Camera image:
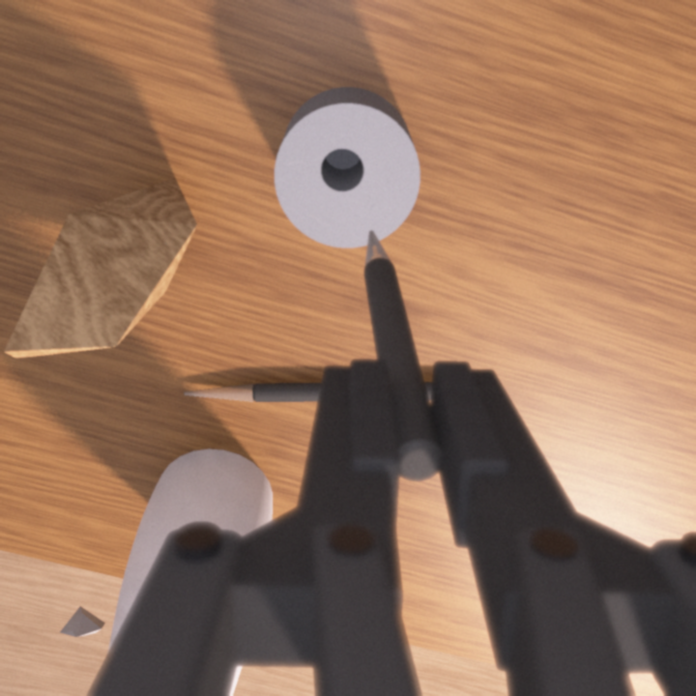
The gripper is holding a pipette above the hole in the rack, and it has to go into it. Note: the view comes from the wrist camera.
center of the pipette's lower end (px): [371, 232]
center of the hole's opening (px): [342, 170]
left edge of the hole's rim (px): [320, 171]
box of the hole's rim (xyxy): [320, 148, 363, 191]
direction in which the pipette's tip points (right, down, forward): [-0.04, -0.47, 0.88]
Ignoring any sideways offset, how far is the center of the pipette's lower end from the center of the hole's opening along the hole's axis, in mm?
Unclear when looking along the axis: about 25 to 49 mm. A side view would help.
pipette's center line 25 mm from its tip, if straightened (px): [374, 267]
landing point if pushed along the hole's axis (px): [368, 198]
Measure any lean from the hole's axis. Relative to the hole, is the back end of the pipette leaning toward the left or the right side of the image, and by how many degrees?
Toward the right side, 2 degrees
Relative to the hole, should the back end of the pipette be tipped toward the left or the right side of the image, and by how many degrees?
Toward the left side, 2 degrees
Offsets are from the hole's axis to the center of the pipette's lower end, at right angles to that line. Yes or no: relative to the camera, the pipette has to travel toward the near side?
Yes
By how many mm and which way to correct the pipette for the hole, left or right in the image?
7.7 mm left
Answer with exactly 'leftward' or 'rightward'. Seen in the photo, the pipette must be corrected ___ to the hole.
leftward
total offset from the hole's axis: 11.7 mm
